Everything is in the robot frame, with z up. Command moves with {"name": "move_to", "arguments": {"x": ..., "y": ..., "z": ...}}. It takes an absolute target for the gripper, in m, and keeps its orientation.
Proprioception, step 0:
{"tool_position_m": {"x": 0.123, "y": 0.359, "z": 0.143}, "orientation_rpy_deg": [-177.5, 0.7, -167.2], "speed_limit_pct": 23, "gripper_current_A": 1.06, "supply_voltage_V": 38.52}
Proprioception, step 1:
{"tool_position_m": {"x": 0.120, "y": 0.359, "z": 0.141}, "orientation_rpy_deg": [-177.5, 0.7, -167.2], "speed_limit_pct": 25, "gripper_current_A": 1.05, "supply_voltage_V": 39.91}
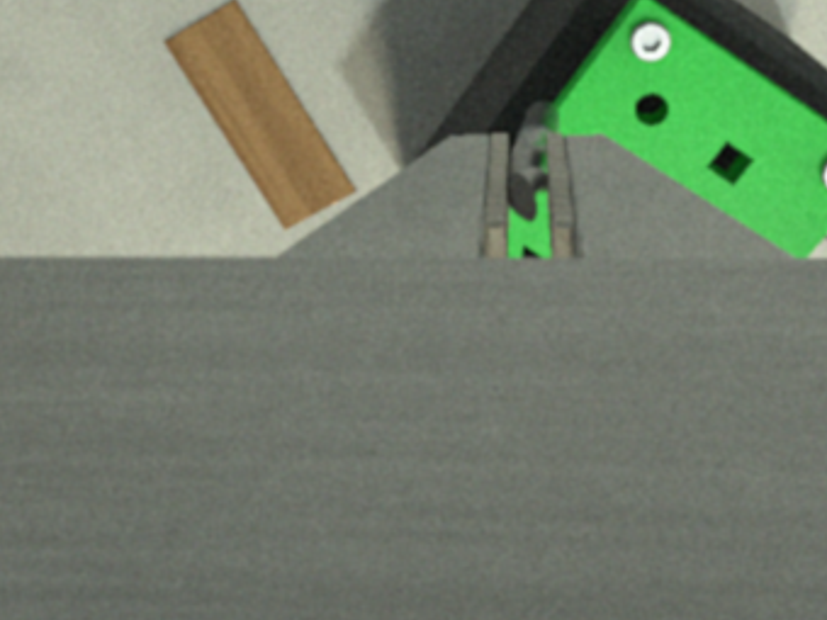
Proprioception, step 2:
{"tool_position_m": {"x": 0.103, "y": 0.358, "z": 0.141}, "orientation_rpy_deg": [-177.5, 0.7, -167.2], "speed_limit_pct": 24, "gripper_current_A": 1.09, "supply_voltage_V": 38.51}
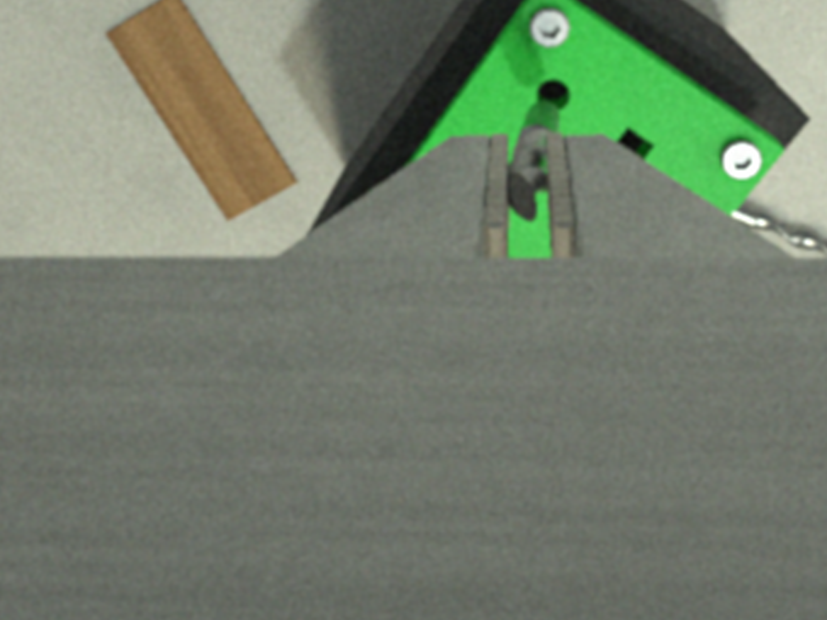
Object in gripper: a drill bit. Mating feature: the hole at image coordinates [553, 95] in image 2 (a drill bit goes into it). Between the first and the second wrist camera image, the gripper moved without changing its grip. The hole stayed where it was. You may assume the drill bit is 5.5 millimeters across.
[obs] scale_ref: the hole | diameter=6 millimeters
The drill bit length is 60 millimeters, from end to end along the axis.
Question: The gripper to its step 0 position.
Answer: {"name": "move_to", "arguments": {"x": 0.123, "y": 0.359, "z": 0.143}}
